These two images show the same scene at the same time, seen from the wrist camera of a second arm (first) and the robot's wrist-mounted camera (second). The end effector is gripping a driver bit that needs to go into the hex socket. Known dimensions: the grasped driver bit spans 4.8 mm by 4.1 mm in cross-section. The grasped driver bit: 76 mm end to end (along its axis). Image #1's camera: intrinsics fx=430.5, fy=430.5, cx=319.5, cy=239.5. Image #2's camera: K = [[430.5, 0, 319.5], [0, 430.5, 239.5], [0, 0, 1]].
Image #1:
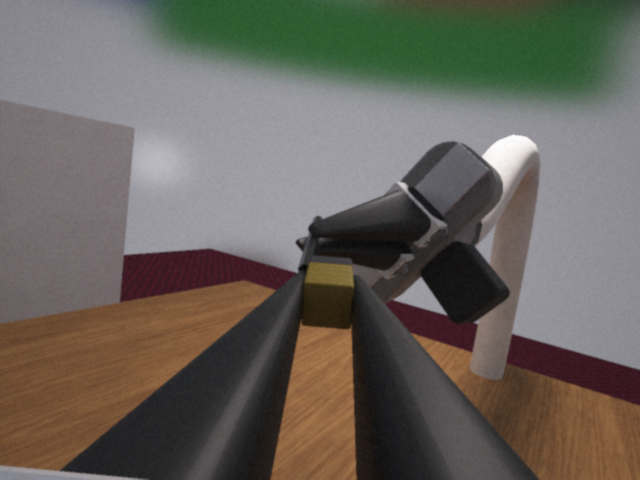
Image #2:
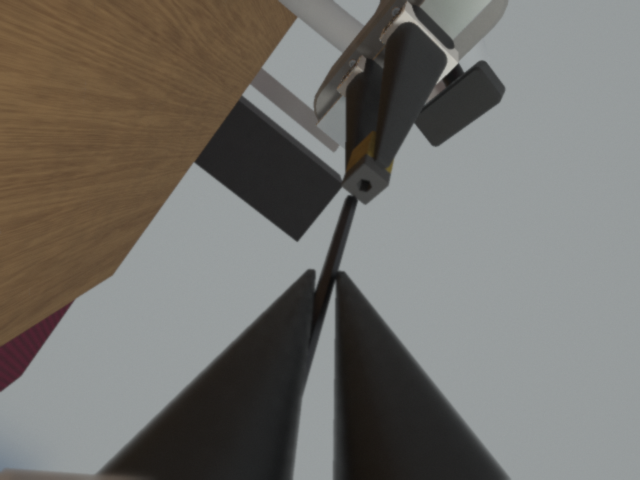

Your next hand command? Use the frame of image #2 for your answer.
Turn the driver bit 11.0 degrees clockwise, as seen from its rear end. Move the driver bit 2.8 mm right and 6.9 mm towards the camera. Then guide it straight in.

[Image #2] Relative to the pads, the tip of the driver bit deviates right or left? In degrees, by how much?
10.0 degrees right
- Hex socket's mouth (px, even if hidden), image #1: [329, 275]
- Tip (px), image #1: [305, 270]
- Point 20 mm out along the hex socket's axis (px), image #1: [331, 256]
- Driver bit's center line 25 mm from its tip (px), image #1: [310, 248]
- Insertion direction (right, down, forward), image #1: [-0.05, 0.25, -0.97]
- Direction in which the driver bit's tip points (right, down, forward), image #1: [-0.05, 0.25, -0.97]
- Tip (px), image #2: [351, 199]
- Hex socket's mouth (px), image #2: [364, 185]
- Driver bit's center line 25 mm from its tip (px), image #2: [337, 247]
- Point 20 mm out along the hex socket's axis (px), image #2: [354, 222]
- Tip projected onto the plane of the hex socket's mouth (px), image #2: [351, 199]
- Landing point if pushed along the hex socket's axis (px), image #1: [305, 271]
